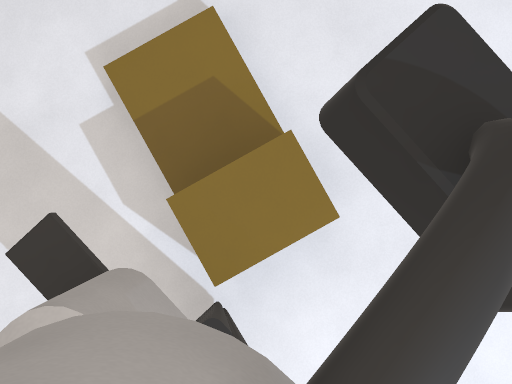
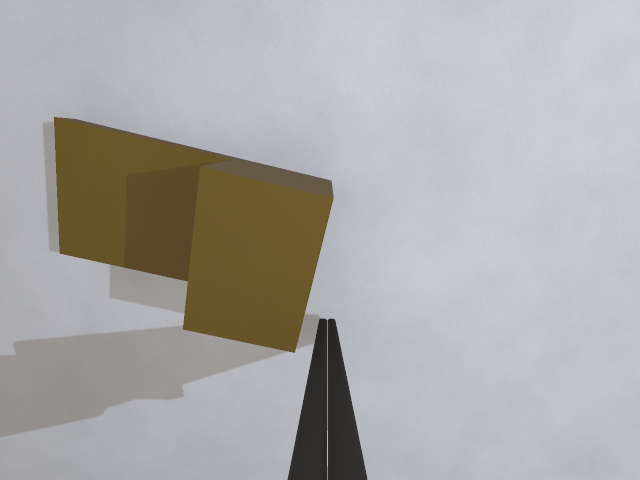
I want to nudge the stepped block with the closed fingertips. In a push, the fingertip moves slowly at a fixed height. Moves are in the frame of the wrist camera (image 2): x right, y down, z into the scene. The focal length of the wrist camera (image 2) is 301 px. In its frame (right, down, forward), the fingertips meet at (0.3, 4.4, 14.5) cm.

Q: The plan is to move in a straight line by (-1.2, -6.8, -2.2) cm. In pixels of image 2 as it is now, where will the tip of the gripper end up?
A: (298, 180)

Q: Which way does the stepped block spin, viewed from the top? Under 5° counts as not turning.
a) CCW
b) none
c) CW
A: a

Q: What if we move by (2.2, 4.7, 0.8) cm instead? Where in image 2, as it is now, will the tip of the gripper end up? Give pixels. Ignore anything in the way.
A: (370, 419)

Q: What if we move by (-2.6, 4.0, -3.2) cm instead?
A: (259, 464)
